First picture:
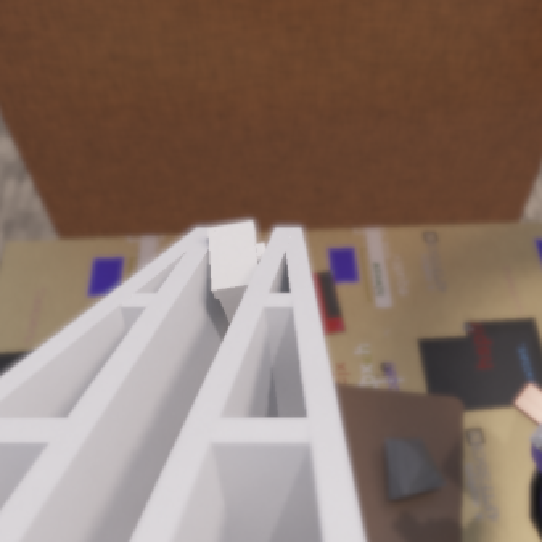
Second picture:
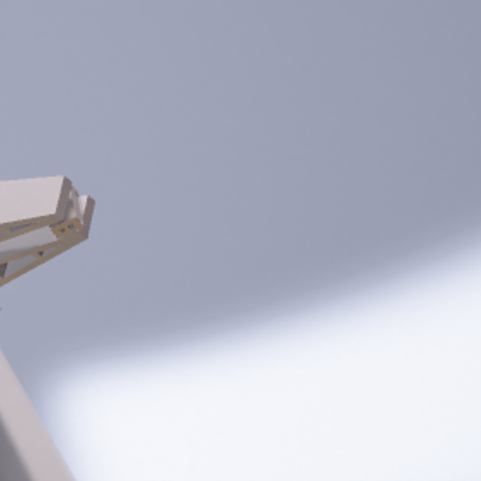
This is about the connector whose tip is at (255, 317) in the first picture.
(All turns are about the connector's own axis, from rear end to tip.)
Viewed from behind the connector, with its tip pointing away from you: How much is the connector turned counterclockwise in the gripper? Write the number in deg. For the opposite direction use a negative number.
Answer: 13

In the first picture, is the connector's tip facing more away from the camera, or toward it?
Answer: away

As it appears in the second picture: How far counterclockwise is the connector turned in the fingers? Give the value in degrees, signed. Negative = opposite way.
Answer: -13
